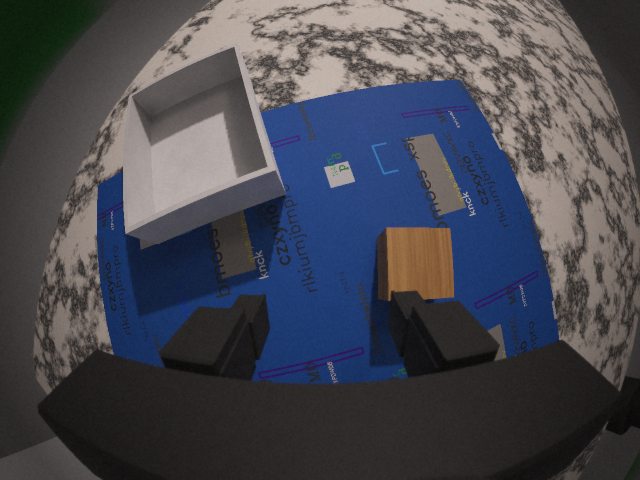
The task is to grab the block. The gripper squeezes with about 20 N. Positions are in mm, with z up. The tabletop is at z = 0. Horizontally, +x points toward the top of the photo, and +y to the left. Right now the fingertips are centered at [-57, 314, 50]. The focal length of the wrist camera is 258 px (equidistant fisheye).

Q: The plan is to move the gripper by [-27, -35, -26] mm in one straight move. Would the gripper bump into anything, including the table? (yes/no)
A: no
